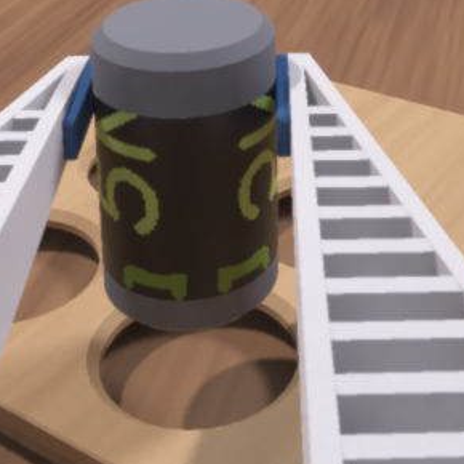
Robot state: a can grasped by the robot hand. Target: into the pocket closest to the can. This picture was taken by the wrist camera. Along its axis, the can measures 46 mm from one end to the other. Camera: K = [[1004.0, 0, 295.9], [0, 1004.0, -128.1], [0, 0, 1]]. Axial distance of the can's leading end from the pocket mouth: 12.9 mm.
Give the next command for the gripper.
It's lined up and straight, so slide it straight in.
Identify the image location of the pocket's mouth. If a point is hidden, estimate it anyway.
(199, 346)
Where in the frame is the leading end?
(192, 281)
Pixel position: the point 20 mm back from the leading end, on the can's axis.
(188, 173)
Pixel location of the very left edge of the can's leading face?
(116, 287)
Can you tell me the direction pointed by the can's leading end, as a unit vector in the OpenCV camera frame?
[0.01, 0.97, 0.23]
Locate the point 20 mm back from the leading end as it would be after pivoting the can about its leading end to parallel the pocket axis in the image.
(189, 173)
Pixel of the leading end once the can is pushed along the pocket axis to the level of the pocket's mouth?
(193, 348)
